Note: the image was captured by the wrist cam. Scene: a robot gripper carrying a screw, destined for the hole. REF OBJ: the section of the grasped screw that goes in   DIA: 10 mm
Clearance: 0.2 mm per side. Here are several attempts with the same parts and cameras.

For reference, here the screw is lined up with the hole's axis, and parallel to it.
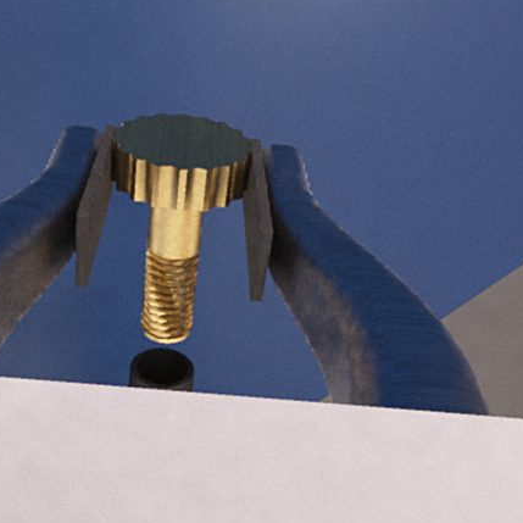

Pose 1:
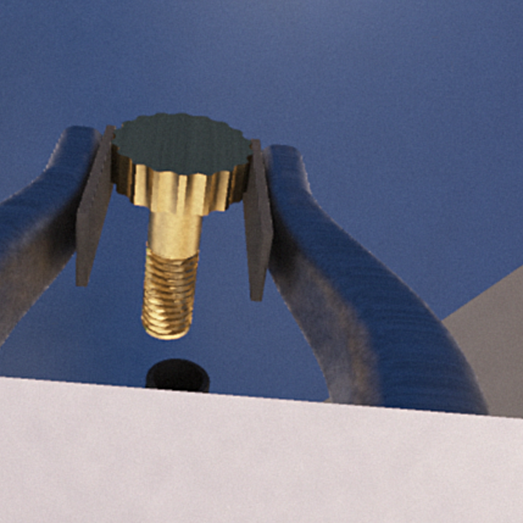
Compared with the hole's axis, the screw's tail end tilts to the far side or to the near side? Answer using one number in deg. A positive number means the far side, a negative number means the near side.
-3
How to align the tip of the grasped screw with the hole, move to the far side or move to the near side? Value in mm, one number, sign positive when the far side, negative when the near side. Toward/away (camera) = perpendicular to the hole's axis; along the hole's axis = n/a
-2
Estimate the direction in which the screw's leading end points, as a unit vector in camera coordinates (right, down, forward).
[-0.10, 0.85, 0.52]

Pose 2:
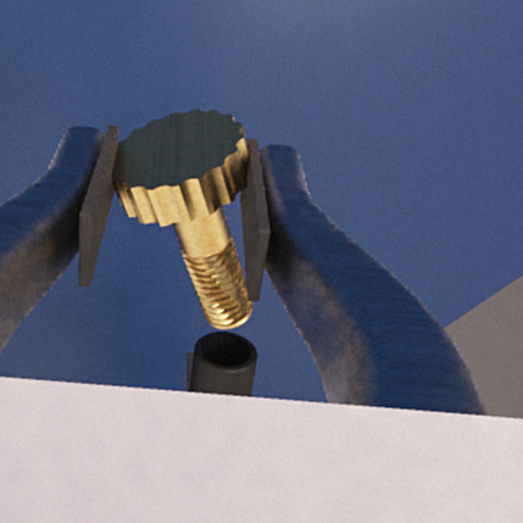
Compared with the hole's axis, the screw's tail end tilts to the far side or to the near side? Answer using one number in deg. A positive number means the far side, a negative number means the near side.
-11
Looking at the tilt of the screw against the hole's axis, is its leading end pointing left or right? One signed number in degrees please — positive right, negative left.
19
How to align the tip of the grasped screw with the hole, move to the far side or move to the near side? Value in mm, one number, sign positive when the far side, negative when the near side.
-2
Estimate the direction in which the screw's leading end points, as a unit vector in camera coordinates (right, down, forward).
[0.25, 0.77, 0.58]

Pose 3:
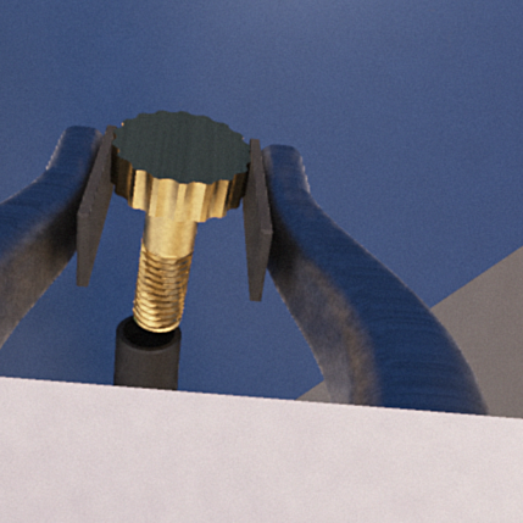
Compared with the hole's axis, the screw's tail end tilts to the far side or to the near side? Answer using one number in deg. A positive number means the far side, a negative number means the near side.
-7
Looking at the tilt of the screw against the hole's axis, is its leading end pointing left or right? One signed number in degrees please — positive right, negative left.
-3
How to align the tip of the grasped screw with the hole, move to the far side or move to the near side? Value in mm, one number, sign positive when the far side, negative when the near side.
-3
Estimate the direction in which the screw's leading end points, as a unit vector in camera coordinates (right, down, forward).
[-0.15, 0.80, 0.58]

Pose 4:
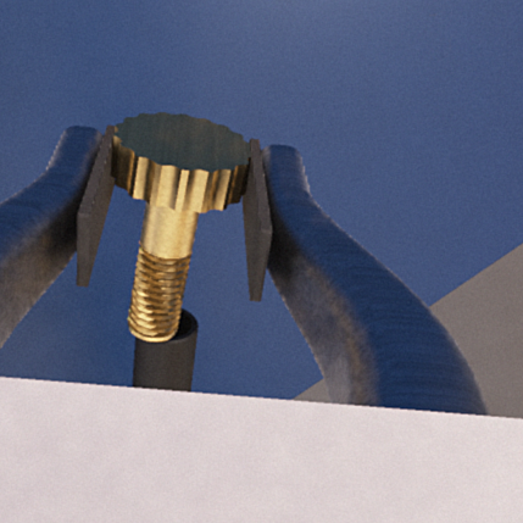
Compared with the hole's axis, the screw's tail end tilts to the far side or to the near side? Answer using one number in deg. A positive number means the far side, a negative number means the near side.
0
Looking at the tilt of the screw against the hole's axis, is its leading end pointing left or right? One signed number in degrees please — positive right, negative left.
-4
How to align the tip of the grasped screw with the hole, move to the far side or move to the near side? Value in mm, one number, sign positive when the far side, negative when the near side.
9
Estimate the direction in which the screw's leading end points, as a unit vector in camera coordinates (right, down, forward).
[-0.17, 0.86, 0.47]

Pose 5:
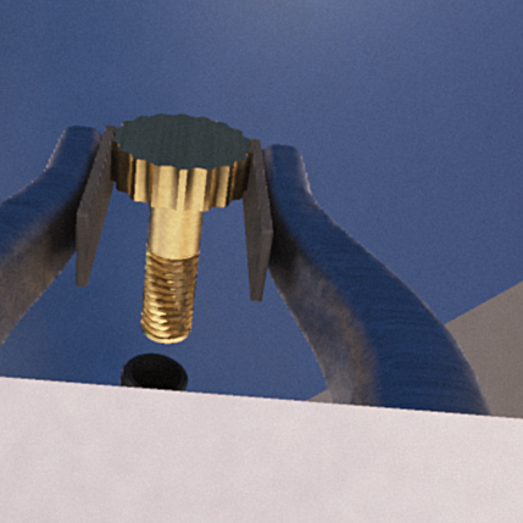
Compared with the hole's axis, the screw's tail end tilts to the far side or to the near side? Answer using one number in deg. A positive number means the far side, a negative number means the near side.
-1
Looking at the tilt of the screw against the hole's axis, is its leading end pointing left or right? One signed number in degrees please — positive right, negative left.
6
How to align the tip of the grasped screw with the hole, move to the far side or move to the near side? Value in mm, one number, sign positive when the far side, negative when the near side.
-2
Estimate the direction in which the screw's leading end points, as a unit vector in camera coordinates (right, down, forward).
[-0.10, 0.87, 0.48]

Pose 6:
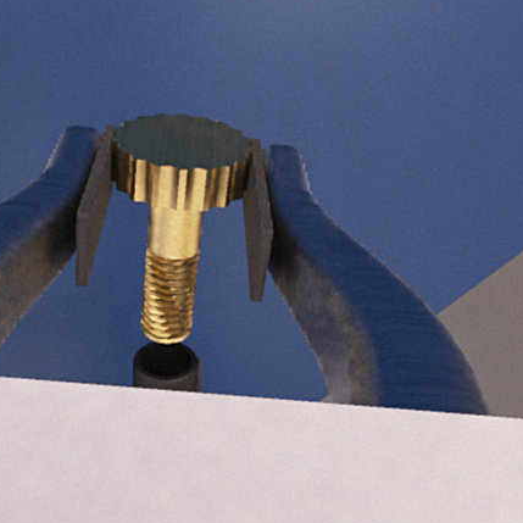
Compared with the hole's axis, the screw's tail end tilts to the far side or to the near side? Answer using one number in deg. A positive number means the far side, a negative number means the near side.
1
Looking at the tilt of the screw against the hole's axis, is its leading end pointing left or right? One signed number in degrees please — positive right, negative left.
-3
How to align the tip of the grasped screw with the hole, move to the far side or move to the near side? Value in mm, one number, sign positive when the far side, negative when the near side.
0
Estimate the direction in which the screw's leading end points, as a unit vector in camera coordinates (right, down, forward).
[-0.10, 0.87, 0.48]

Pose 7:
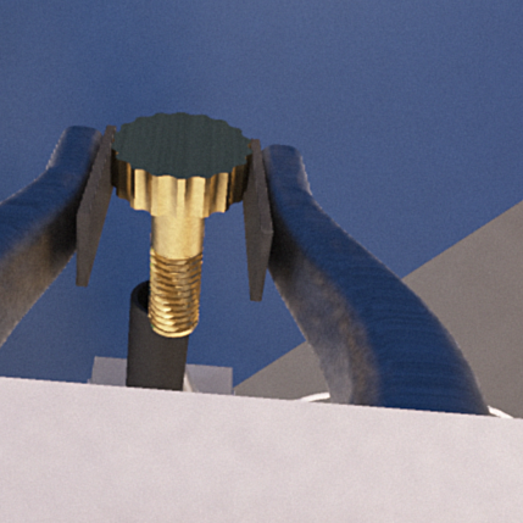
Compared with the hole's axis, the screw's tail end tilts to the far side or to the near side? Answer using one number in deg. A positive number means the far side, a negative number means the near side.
0
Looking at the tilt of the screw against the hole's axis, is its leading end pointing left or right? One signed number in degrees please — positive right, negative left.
2
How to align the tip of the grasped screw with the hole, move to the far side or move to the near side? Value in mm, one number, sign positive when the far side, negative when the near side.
7
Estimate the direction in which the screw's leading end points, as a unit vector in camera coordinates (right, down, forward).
[-0.06, 0.83, 0.55]
